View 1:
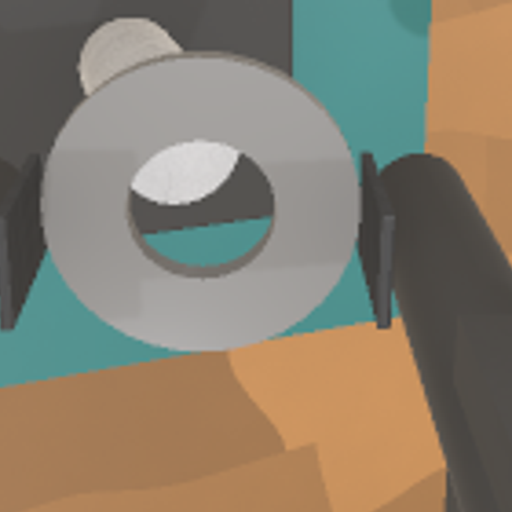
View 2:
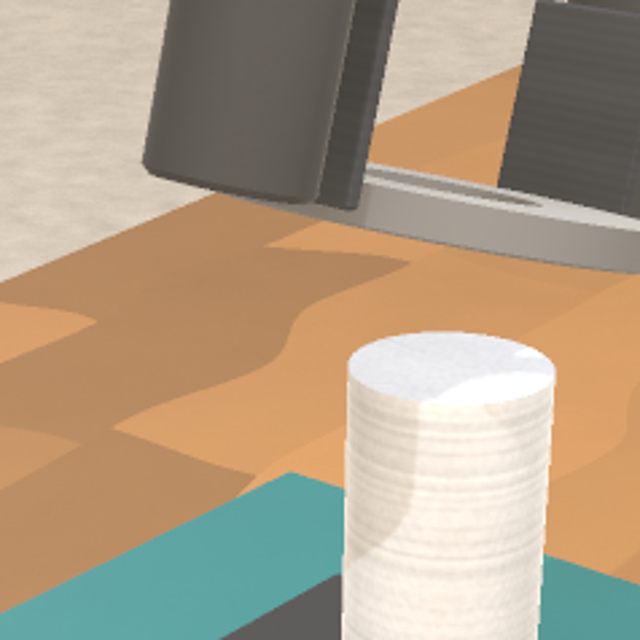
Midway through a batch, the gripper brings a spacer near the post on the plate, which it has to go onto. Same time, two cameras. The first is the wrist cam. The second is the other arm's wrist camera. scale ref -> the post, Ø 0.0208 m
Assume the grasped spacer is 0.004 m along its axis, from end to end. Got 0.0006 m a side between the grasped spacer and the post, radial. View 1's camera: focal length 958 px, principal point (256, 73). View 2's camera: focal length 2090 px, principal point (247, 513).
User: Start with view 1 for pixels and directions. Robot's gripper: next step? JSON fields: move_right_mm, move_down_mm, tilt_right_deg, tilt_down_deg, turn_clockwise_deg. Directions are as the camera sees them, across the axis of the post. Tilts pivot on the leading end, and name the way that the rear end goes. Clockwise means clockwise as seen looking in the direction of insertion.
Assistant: {"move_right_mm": -0.2, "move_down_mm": -3.7, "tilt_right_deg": 16, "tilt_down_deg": 0, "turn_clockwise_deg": 0}
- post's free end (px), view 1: (179, 145)
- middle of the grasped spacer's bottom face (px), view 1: (202, 200)
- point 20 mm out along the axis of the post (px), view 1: (210, 192)
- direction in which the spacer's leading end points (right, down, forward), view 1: [-0.02, -0.28, 0.96]
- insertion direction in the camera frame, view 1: [-0.29, -0.28, 0.92]
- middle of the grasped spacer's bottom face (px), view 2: (425, 224)
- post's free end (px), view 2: (451, 366)
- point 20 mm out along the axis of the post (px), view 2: (460, 172)
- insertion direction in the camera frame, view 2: [0.00, 0.91, 0.42]
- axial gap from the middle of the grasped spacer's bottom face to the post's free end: 14.1 mm
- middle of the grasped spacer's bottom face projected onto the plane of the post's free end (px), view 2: (419, 359)
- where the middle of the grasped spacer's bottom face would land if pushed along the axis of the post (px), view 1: (181, 166)
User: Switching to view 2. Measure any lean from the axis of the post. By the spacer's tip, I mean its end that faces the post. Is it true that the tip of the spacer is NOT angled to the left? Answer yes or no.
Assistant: no
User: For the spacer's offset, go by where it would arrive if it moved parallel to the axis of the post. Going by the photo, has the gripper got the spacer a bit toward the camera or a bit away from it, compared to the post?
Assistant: A bit away from the camera, 1.9 mm.
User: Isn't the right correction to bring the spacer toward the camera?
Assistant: Yes
